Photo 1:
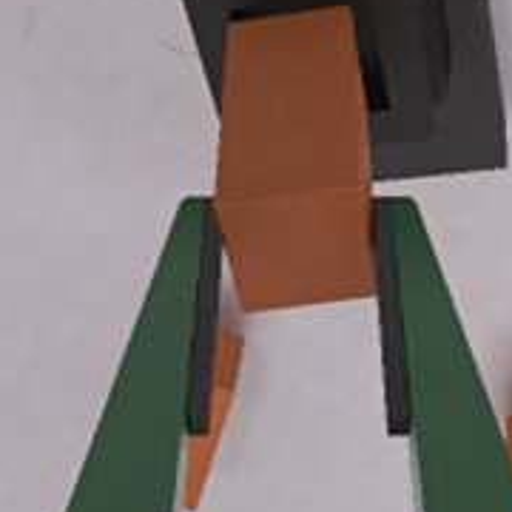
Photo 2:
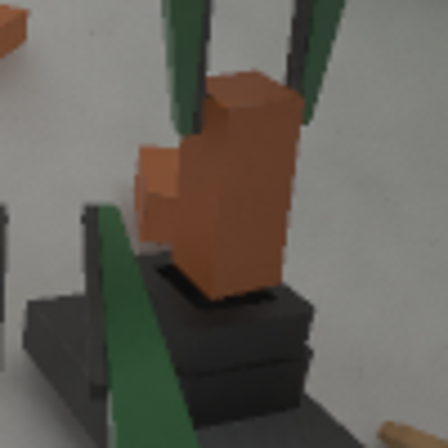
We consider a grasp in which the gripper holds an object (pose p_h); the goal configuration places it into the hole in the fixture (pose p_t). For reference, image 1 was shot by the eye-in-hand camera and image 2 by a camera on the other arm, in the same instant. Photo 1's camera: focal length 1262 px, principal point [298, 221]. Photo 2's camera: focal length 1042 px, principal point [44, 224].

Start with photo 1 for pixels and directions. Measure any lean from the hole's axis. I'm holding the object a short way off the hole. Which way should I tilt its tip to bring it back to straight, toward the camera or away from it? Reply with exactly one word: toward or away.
toward
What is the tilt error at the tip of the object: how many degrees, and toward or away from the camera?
2° away from the camera
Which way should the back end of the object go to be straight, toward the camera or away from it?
Away from the camera, by 2°.
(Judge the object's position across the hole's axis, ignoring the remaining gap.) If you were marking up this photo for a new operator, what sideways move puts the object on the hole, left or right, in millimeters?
Right, 2 mm
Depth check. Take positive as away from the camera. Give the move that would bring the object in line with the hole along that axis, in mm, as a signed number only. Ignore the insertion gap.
+1
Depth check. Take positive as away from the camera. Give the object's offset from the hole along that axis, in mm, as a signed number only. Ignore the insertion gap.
-1
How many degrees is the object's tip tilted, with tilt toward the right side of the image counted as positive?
-6°
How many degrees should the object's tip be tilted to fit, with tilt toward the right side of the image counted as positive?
6°
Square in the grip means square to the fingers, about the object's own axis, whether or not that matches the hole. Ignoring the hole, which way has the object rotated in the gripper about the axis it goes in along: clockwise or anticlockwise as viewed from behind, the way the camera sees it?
anticlockwise
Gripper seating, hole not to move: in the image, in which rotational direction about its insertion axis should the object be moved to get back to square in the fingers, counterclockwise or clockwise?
Clockwise
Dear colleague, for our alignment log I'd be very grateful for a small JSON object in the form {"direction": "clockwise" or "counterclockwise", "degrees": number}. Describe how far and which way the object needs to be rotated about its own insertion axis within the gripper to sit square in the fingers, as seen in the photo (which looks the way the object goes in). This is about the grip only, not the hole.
{"direction": "clockwise", "degrees": 10}
